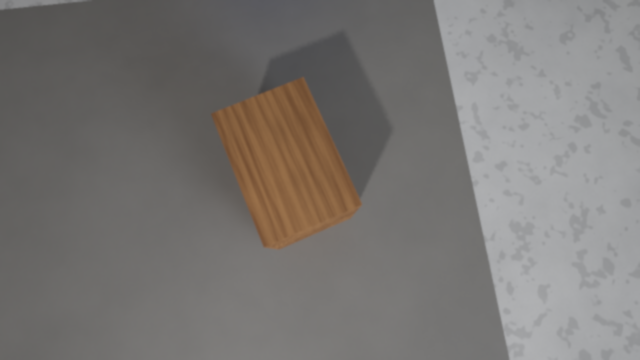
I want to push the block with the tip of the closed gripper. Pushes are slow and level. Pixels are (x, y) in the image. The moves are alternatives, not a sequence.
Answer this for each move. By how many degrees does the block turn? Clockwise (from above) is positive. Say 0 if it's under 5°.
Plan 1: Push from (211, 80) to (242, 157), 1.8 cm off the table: -19
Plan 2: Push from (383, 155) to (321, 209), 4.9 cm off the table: 31
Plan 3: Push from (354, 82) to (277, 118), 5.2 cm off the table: -30
